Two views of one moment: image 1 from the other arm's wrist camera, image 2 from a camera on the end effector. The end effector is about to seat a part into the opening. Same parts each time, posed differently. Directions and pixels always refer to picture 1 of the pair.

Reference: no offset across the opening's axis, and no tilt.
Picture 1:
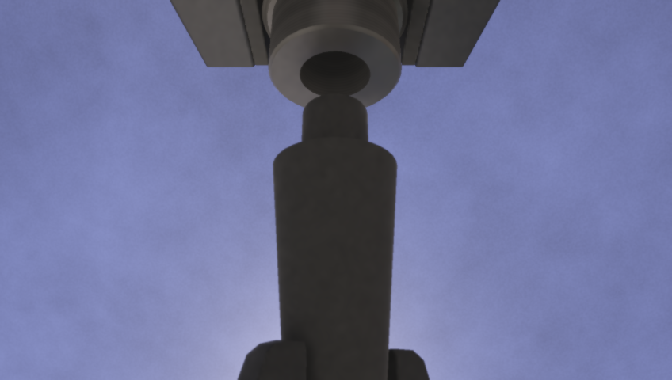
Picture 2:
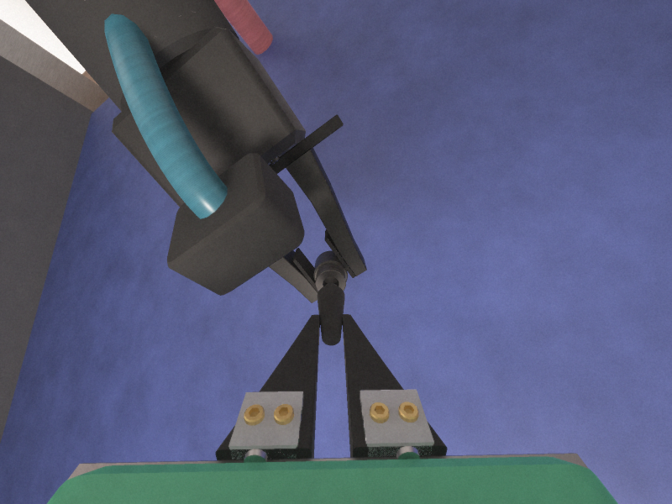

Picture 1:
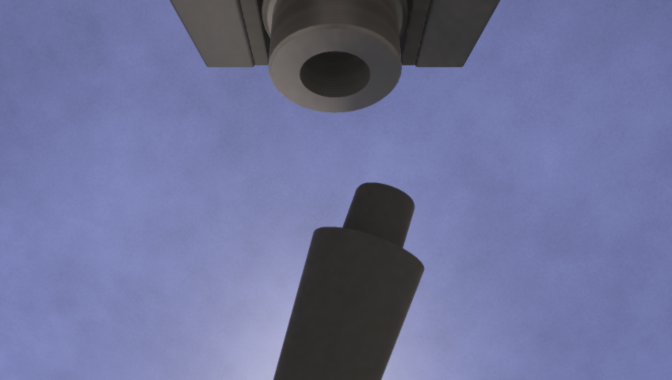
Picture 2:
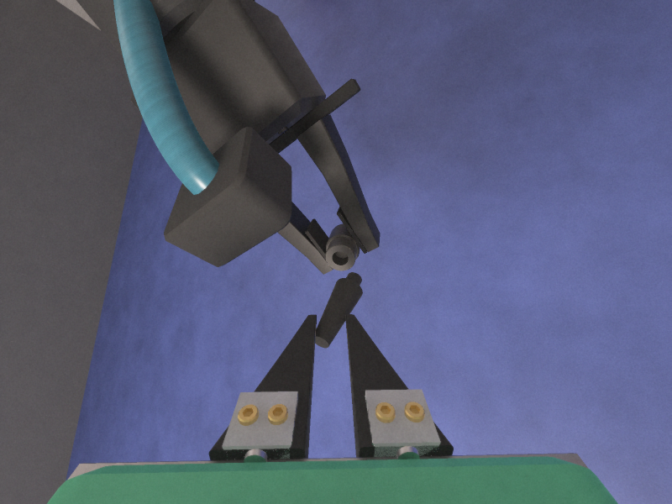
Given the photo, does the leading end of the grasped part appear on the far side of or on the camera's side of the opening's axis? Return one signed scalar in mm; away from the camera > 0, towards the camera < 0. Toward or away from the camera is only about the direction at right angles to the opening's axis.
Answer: 8.2
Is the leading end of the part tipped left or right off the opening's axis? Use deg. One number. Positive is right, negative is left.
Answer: 19
